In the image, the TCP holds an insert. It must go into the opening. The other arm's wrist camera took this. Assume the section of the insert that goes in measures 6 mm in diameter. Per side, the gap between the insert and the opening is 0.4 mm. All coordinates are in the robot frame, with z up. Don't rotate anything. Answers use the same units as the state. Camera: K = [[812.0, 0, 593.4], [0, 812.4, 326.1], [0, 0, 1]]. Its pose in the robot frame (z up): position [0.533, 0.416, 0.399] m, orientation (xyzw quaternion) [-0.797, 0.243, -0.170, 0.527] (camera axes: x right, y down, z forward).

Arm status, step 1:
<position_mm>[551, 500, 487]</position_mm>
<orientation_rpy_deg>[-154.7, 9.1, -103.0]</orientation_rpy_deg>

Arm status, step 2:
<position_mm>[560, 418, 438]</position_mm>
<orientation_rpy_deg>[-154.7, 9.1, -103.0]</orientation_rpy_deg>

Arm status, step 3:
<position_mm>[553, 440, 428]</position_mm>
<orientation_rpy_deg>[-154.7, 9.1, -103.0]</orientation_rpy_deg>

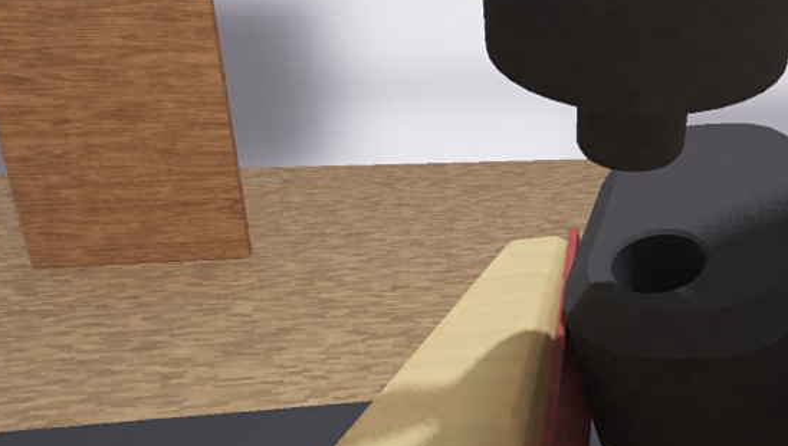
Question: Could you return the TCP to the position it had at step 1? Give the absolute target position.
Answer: [551, 500, 487]
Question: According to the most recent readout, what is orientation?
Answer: [-154.7, 9.1, -103.0]
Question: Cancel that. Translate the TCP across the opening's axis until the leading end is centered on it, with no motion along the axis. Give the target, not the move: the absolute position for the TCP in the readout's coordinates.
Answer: [556, 444, 430]
